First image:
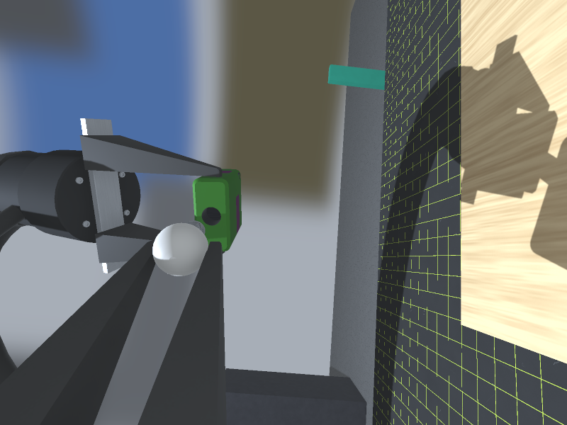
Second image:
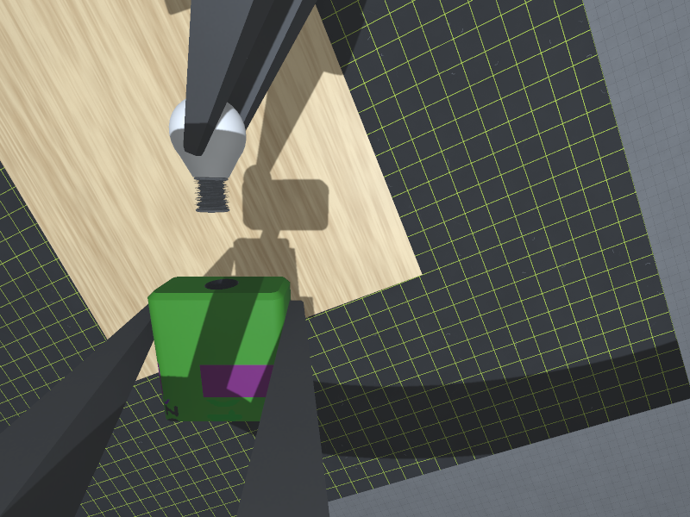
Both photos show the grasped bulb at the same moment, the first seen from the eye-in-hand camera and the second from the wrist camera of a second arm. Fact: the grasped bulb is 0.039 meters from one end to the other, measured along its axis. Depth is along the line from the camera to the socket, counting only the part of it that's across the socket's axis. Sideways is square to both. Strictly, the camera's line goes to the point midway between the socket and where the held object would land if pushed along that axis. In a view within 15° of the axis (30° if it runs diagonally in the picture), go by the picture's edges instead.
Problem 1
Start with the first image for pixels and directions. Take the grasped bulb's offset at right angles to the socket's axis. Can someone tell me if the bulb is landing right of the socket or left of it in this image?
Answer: It's landing left of it.

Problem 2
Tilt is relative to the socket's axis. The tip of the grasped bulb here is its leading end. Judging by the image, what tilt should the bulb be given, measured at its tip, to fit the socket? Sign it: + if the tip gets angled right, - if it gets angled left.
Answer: 3°

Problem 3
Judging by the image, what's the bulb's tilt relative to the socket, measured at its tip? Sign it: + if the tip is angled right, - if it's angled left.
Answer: -3°

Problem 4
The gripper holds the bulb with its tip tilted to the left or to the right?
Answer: The tip is tilted to the left.
